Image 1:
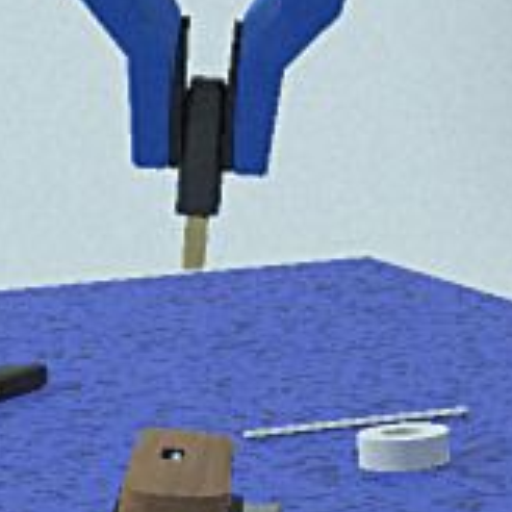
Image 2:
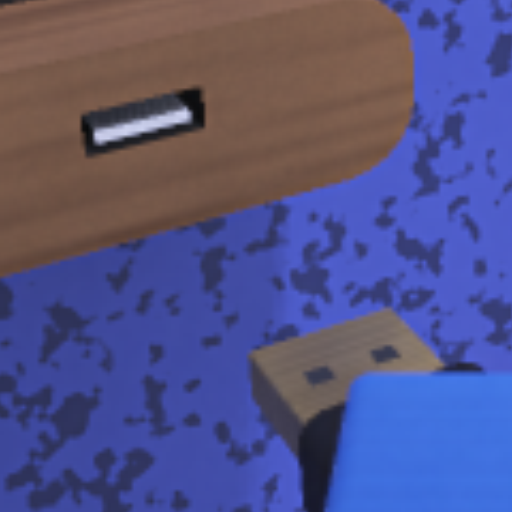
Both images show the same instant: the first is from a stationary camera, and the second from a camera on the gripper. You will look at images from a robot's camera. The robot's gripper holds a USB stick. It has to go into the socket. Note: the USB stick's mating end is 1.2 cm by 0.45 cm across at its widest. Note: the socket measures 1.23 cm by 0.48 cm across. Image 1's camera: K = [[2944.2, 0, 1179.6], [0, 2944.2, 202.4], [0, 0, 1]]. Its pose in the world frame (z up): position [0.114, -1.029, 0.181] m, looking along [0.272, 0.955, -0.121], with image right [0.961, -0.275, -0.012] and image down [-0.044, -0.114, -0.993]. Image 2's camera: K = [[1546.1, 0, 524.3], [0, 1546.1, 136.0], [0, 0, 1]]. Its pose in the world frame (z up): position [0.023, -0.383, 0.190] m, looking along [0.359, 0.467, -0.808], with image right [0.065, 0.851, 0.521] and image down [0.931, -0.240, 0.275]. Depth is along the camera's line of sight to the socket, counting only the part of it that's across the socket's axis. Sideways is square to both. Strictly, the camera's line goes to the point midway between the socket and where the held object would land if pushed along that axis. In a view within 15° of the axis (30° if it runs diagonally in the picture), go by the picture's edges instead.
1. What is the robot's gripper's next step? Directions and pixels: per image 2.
Tilt the USB stick's tail end 2 degrees away from the camera, pivoting on its tip. Move the USB stick 1 mm right and 1 mm away from the camera. Then slide it straight in.
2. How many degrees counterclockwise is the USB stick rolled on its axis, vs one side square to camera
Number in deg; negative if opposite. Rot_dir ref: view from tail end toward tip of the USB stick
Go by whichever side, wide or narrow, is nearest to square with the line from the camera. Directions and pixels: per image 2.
-29
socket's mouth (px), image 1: (172, 453)
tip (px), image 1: (193, 266)
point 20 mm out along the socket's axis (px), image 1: (182, 366)
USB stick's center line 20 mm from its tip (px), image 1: (200, 177)
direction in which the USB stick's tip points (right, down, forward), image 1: [-0.11, 0.99, 0.10]
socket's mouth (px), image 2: (144, 121)
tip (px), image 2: (321, 351)
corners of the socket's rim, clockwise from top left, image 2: (79, 114), (202, 85), (206, 128), (85, 158)
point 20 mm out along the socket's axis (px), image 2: (222, 214)
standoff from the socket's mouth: 43 mm
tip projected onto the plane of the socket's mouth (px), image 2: (134, 122)
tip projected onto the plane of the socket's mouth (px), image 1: (171, 454)
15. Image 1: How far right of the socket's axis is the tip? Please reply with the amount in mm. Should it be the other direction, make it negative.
0
